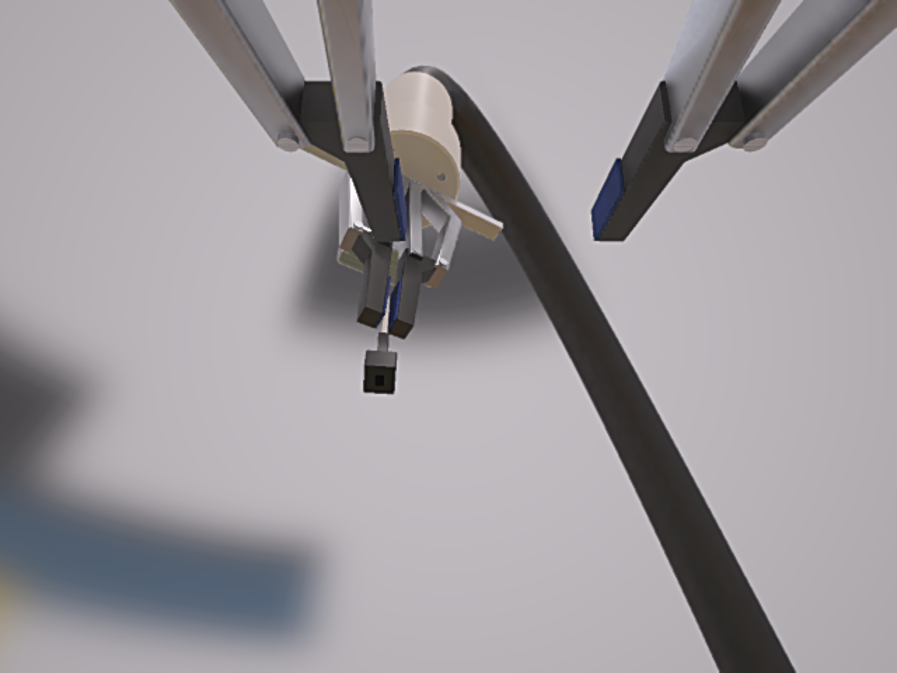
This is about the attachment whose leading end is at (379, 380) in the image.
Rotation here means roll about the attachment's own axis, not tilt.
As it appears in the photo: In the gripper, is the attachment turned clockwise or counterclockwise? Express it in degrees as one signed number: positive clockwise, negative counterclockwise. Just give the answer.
-22
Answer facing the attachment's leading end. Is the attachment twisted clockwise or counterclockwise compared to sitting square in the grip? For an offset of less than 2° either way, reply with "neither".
Counterclockwise
